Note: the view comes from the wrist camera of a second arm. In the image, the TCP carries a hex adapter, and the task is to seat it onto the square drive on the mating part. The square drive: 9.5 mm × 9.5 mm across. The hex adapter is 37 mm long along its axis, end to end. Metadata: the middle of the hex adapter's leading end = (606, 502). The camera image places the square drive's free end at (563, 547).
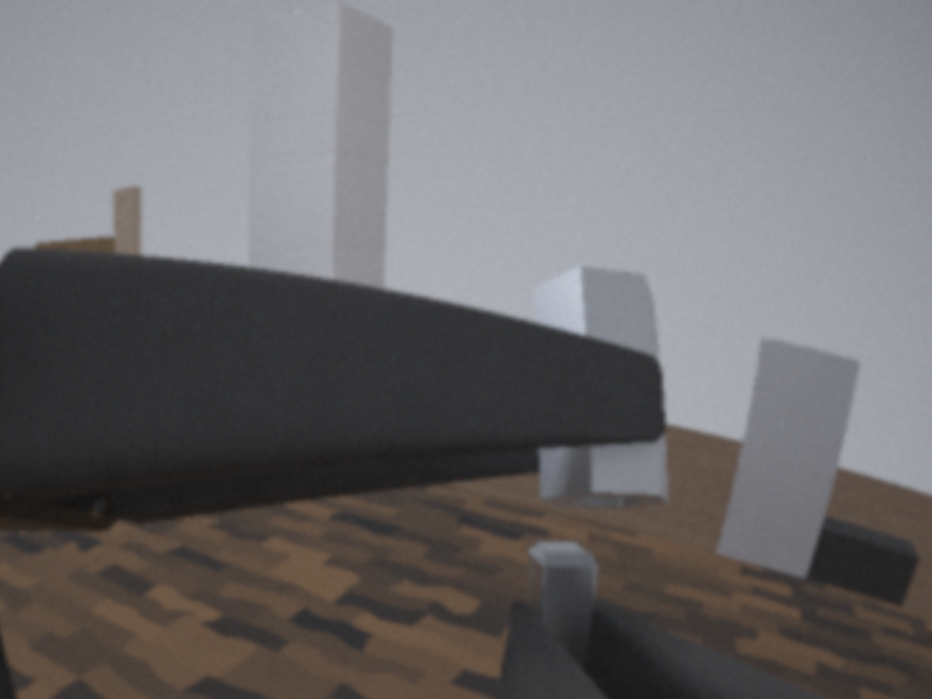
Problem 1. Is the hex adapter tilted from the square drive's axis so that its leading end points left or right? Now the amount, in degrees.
Right, 5 degrees

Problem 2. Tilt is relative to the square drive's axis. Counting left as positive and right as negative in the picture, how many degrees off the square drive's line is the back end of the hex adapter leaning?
5°

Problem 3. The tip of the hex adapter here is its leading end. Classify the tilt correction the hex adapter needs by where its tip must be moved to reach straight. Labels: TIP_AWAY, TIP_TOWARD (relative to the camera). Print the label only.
TIP_AWAY

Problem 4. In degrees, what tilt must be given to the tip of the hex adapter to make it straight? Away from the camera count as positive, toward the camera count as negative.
+17°
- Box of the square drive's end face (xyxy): [534, 541, 593, 554]
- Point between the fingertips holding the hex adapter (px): (636, 415)
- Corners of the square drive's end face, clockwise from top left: (534, 541), (577, 541), (593, 553), (547, 554)
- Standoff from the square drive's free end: 7.6 mm
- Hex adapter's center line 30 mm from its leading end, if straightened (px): (614, 319)
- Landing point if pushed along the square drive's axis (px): (602, 546)
